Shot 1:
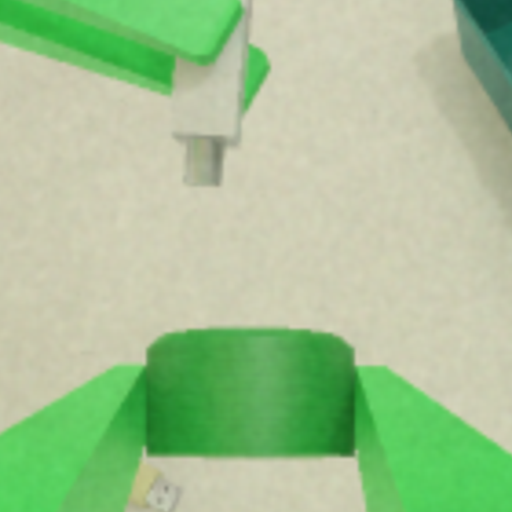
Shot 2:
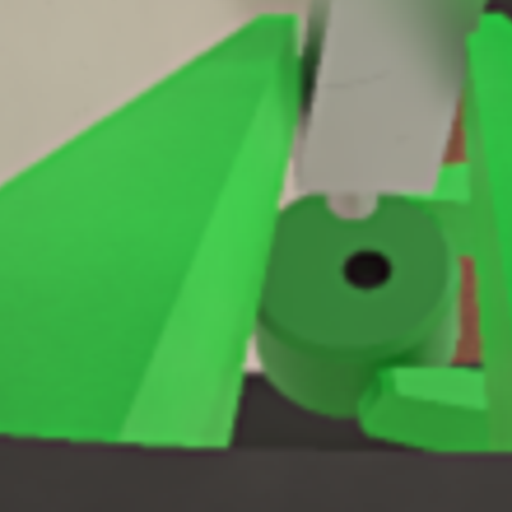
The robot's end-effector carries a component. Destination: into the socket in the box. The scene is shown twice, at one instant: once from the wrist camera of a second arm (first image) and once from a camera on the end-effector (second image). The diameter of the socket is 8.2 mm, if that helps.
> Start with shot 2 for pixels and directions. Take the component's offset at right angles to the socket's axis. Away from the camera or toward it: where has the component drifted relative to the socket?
Toward it
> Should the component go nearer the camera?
No
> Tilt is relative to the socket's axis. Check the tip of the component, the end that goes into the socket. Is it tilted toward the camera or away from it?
Toward the camera
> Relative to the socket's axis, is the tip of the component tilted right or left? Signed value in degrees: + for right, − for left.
-11
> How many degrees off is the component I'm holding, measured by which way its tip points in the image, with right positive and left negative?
-11°
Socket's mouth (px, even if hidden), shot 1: [241, 338]
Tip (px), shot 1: [202, 185]
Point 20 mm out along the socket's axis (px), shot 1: [242, 228]
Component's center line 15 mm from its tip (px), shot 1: [209, 105]
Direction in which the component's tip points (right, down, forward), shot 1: [-0.08, 1.00, 0.02]
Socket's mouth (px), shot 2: [367, 269]
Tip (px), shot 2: [350, 202]
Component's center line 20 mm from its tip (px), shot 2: [372, 104]
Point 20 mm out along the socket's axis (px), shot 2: [363, 197]
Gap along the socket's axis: 28.9 mm
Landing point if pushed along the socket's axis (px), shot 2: [357, 308]
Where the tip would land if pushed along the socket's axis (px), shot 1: [199, 340]
